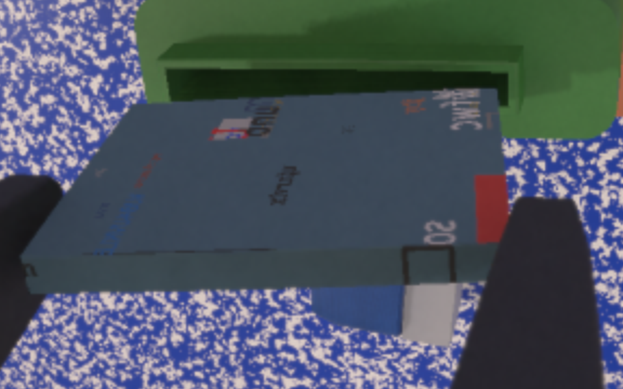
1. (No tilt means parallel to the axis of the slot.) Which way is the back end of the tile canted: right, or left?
It's canted right.

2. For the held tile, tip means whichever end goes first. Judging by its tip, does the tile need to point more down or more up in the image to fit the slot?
up

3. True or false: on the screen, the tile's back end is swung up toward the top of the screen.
True
